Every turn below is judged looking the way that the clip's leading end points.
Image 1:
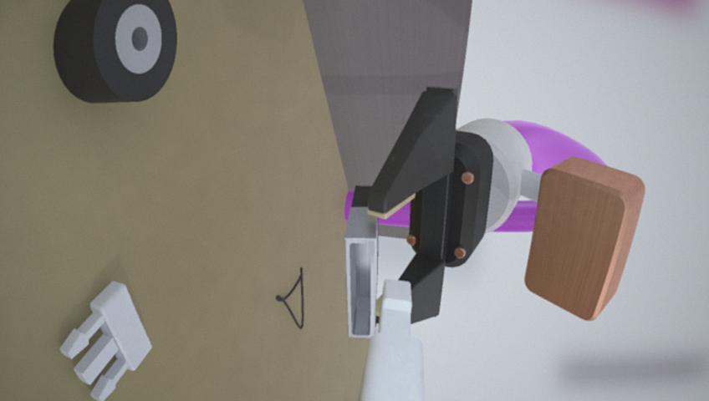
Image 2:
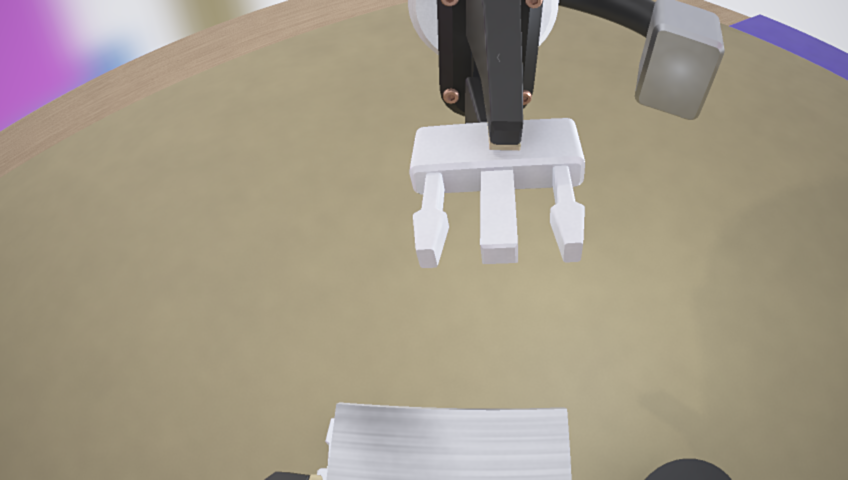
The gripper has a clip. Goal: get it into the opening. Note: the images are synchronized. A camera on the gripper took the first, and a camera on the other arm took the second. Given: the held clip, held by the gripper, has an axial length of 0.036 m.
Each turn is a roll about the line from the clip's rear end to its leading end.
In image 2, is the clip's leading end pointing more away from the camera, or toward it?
Toward

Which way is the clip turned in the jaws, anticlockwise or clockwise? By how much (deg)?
Clockwise, 7.4°
